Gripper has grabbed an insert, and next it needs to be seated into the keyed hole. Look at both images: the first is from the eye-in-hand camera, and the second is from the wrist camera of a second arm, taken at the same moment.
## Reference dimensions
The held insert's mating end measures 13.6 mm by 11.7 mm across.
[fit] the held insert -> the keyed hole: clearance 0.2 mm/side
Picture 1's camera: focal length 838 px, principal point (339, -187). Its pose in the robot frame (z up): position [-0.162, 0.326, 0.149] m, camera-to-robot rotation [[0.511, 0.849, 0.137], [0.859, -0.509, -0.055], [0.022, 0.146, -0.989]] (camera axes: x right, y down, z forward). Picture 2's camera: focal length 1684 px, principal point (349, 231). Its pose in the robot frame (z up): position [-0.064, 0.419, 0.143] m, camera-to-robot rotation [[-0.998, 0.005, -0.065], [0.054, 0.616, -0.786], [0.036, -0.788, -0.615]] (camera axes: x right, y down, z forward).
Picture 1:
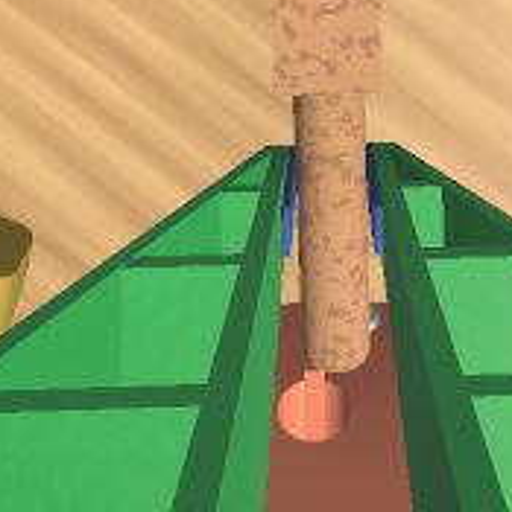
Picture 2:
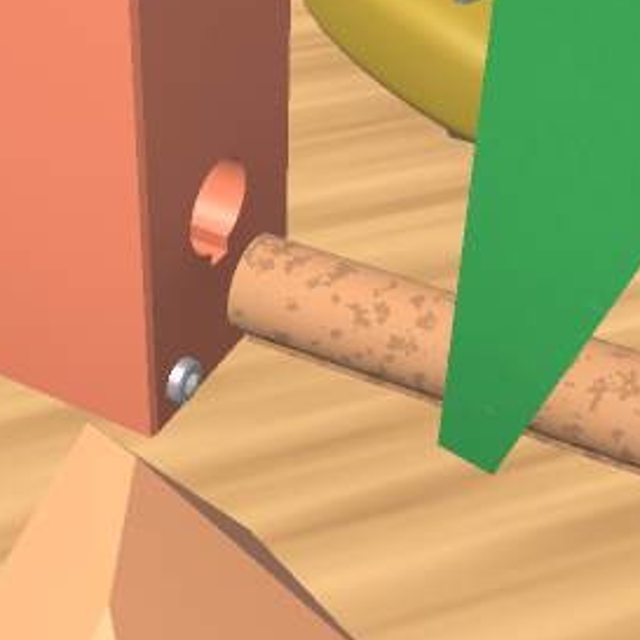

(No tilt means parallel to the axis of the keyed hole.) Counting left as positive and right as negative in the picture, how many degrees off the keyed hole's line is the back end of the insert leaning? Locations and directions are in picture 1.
2°
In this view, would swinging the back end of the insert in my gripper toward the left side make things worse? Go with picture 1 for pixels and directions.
Yes
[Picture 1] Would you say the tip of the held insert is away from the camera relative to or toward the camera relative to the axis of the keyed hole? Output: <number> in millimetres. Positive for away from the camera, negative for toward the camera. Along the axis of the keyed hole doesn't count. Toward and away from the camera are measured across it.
6
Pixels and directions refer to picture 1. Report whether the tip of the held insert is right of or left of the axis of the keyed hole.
Right
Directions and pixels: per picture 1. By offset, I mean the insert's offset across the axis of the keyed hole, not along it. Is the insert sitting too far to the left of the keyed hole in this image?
No
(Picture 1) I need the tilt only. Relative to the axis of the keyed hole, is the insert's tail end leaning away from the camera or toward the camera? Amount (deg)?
Toward, 1°
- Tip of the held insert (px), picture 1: (336, 344)
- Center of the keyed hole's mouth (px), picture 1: (314, 409)
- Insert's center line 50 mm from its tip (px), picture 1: (328, 74)
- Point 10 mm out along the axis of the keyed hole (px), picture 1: (314, 355)
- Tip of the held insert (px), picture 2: (252, 282)
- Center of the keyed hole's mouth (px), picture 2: (218, 205)
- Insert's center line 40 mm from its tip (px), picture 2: (584, 391)
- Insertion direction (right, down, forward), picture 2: [-0.88, -0.31, 0.35]
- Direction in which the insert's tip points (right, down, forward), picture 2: [-0.90, -0.28, 0.34]
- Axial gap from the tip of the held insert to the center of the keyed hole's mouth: 7 mm
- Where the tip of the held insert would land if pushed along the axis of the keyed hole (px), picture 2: (202, 263)
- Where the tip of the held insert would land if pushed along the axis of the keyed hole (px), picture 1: (336, 379)
